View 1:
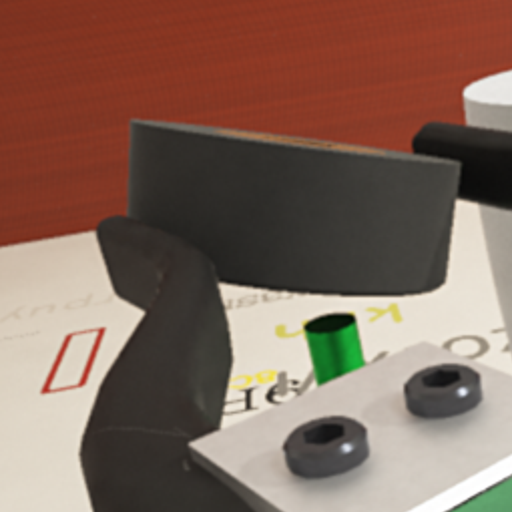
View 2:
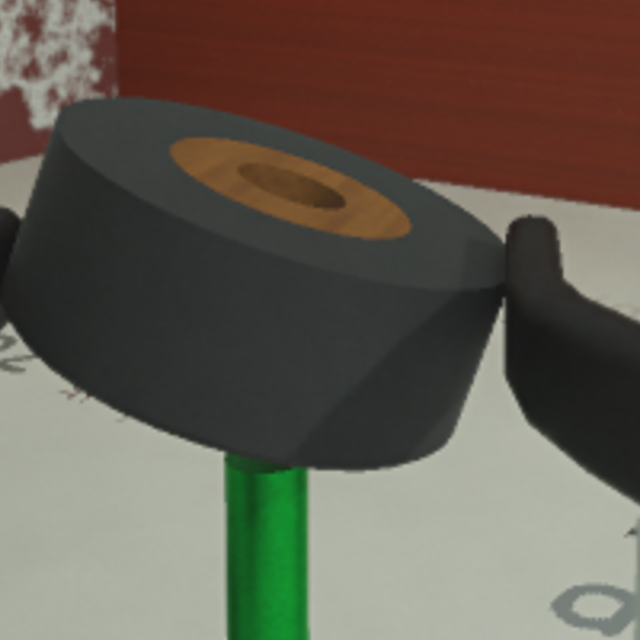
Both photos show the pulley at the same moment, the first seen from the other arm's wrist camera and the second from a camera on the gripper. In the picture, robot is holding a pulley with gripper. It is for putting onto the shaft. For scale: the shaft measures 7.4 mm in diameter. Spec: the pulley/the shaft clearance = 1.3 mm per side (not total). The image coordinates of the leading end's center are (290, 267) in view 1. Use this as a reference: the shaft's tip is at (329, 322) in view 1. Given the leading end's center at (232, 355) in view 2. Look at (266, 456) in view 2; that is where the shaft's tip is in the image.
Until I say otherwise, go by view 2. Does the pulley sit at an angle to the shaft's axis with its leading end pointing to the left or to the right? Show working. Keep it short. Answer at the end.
Leading end at (232, 355)
10 mm back along its center line: (269, 250)
If it were straight, that would be at (231, 244)
The difference has a component of 37.8 px to the right
At about 11.65 px/mm, that's 37.8 / 11.65 = 3.2 mm
Its top leans asin(3.2 / 10) = 19° that way, so its leading end points to the left
Answer: left

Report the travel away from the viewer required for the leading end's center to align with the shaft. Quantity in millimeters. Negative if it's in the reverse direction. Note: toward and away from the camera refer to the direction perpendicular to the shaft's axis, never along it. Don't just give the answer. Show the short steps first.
View 2: leading end at (232, 355), shaft at (266, 456)
View 1: leading end at (290, 267), shaft at (329, 322)
Let g be the gap along the axis, d the offset away from view 2's camera, and s the offset to the right in view 2
s ≈ -2.9 mm
In view 2 it looks 8.8 mm out along the axis: 0.92 g + 0.38 d = 8.8
In view 1 it looks -3.5 mm across the axis (right is positive): -0.61 d + 0.79 s = -3.5
Solving: g = 8.7 mm, d = 2.0 mm
Answer: -2.0
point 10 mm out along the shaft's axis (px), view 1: (315, 253)
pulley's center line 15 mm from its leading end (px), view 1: (300, 150)
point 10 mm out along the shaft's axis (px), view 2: (266, 346)
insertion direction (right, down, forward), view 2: [-0.01, 0.99, 0.15]
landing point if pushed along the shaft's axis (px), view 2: (233, 449)
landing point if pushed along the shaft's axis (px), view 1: (304, 328)
